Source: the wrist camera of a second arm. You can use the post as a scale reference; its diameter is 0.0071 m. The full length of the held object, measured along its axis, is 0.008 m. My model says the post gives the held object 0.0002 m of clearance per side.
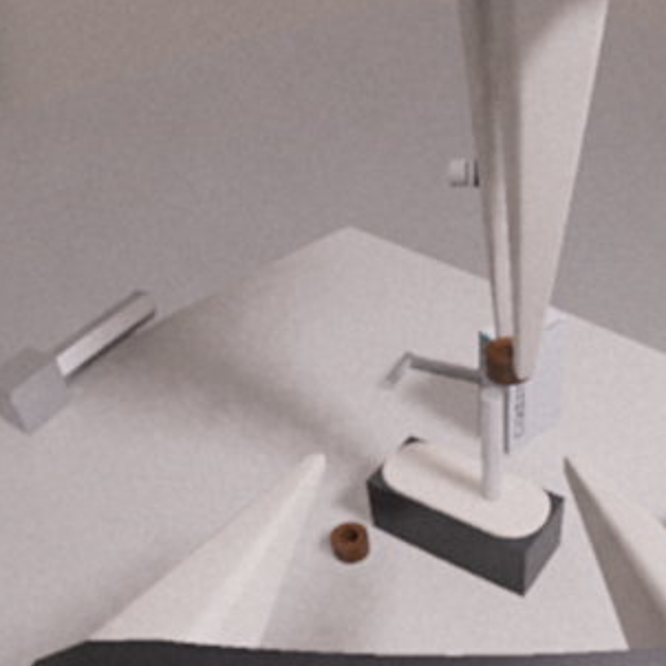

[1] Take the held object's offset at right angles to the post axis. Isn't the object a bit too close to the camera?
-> No
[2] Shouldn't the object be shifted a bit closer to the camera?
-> Yes
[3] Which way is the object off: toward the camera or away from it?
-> Away from the camera, 2 mm.
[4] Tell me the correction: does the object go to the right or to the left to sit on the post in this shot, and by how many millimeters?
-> To the left, 5 millimeters
